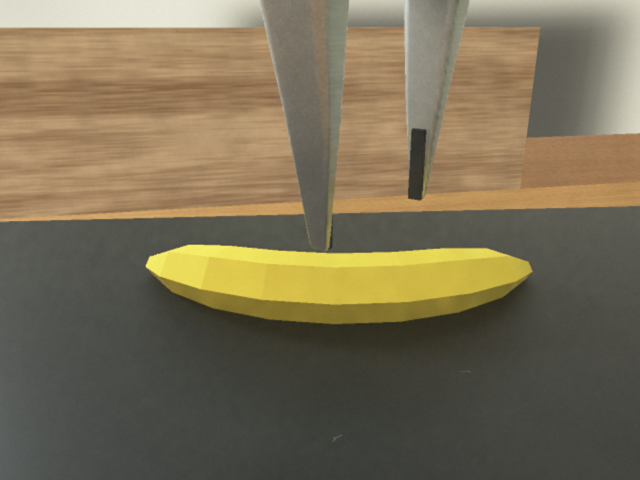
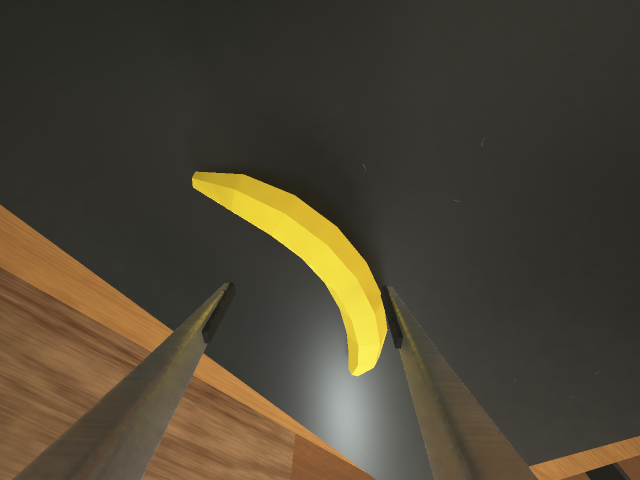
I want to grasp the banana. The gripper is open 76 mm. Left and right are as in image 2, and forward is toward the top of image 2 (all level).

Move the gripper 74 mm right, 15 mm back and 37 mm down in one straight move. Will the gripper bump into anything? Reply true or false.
true
